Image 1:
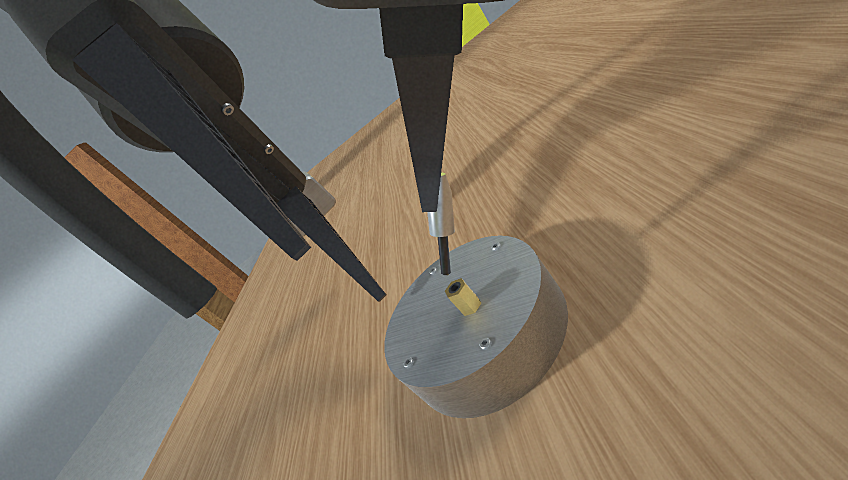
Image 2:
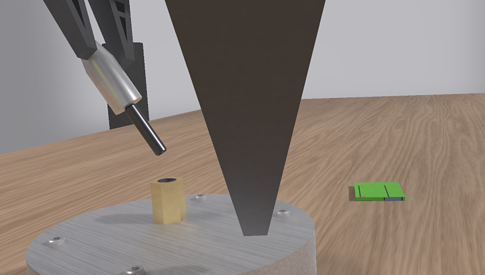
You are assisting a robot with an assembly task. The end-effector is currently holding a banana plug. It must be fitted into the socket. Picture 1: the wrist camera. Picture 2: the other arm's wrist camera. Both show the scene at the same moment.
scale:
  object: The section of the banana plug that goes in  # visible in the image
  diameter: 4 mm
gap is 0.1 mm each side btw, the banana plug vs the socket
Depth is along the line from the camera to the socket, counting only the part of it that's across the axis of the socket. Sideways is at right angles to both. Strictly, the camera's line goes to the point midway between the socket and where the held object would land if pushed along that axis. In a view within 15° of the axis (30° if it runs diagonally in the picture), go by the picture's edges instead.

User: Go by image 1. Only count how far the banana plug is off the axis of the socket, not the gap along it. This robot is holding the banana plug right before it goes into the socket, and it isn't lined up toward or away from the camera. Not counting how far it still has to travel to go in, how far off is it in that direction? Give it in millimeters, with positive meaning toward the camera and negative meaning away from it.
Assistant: +1.1 mm
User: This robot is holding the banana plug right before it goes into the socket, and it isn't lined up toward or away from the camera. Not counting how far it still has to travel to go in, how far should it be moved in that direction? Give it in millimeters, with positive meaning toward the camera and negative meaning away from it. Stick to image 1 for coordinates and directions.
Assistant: -1.1 mm
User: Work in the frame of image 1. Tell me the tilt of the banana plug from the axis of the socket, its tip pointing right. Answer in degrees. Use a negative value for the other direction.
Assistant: -31.8
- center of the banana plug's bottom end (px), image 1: (446,274)
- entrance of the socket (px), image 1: (454,287)
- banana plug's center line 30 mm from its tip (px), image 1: (439,202)
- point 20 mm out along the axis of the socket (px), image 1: (426,255)
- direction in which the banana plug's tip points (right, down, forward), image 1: [0.10, 0.92, 0.37]
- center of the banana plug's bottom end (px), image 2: (162,153)
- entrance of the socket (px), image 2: (166,180)
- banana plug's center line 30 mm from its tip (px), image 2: (106,73)
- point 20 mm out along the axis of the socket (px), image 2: (161,116)
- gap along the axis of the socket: 8.3 mm
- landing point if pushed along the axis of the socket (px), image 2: (164,179)
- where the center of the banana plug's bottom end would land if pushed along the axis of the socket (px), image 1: (457,287)
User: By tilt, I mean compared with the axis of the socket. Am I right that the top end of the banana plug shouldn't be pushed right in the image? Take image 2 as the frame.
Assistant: No
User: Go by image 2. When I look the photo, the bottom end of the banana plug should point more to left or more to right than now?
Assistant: left
